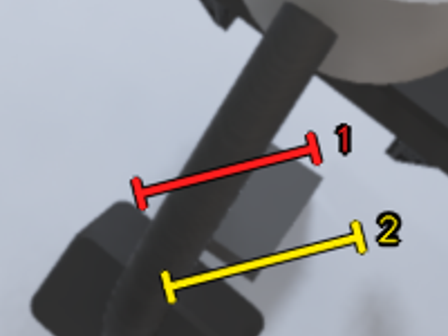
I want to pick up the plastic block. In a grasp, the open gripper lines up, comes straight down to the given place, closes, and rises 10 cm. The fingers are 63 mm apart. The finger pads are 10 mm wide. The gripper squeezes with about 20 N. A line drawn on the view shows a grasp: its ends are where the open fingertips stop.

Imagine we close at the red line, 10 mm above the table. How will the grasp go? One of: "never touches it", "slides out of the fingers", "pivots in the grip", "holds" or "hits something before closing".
slides out of the fingers
